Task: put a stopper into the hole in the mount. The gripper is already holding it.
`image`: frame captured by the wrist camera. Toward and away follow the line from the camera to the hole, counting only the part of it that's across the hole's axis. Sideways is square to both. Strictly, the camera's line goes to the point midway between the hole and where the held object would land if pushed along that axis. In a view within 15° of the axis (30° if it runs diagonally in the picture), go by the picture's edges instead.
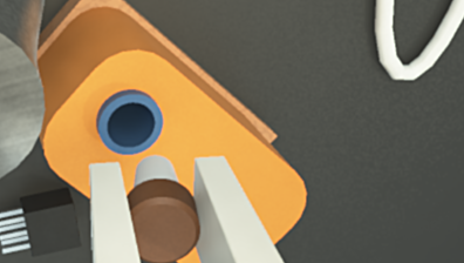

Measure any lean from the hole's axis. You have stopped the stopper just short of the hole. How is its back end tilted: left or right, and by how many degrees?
Left, 10°

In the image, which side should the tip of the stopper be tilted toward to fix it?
Left

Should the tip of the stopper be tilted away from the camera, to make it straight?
No

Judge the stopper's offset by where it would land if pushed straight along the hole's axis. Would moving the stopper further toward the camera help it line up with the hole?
Yes

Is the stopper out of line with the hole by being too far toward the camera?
No
